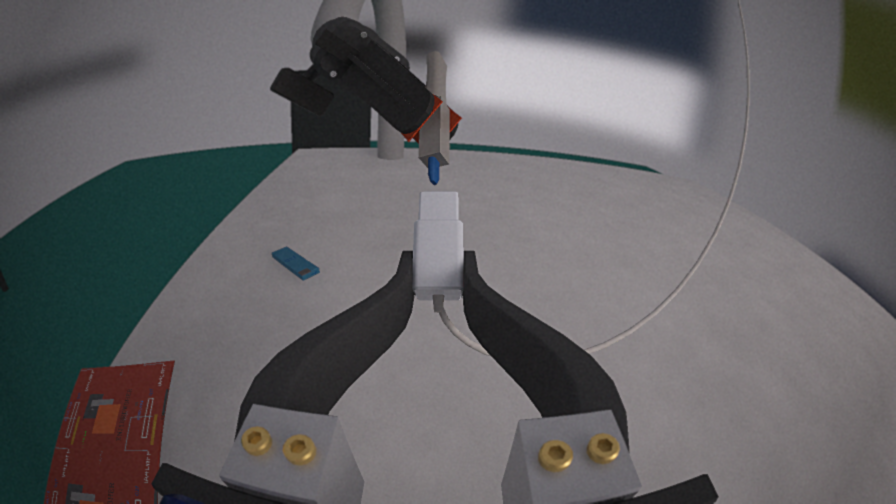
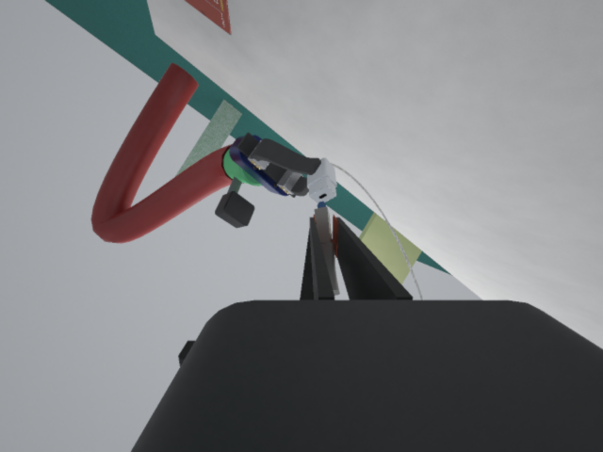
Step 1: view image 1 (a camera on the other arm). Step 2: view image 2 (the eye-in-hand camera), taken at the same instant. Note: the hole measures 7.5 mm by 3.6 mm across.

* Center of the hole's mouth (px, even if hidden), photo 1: [439, 202]
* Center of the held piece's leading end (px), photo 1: [433, 182]
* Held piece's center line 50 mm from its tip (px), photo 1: [435, 96]
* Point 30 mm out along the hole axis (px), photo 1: [440, 142]
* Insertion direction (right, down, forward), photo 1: [0.00, 0.94, -0.33]
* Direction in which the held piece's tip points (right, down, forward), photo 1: [0.00, 0.94, -0.33]
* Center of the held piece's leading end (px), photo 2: [321, 202]
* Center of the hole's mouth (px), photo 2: [322, 196]
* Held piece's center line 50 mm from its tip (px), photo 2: [325, 254]
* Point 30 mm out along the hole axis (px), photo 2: [324, 223]
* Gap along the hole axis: 9.0 mm
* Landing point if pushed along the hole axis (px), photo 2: [320, 194]
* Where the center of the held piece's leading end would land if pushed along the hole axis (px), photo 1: [433, 202]
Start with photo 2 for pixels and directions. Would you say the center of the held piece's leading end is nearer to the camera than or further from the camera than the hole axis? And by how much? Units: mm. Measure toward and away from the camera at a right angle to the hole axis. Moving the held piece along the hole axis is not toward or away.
Nearer, 2.0 mm
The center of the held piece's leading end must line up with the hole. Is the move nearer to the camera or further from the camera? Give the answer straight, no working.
Further
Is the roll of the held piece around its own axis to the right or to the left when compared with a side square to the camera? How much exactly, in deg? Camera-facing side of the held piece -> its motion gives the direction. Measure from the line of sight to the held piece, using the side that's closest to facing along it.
Unclear from this view: somewhere between 14° left and 23° right. I'd look again from closer, or from another side.
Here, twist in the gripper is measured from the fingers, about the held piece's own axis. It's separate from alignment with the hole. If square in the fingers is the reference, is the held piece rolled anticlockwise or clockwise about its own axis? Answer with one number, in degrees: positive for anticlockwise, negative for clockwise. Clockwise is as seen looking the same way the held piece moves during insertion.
+16
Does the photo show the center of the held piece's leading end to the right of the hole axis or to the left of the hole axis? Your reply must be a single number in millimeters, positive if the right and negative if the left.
-1.4
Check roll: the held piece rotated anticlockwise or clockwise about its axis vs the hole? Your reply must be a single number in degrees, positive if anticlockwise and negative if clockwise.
-23
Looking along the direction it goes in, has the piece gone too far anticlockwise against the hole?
No
